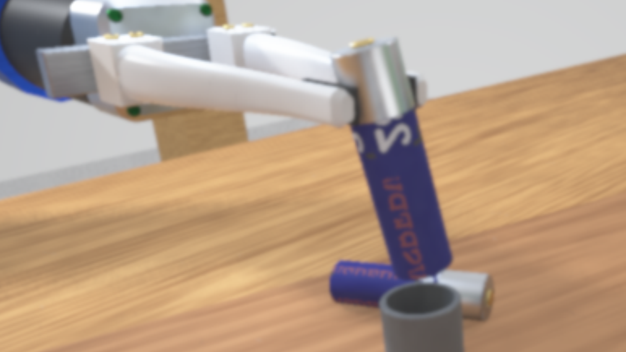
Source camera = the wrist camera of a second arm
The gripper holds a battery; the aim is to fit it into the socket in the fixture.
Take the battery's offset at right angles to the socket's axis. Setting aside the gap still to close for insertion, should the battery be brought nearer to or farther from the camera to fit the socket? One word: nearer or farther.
nearer
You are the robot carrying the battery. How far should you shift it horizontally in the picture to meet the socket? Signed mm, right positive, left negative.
-1.7 mm
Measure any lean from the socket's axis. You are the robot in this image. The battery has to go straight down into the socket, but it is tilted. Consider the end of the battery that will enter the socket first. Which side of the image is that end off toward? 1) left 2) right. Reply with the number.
2
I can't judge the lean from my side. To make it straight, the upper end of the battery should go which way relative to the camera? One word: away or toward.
away
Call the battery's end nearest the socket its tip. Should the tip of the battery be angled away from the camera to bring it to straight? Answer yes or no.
no
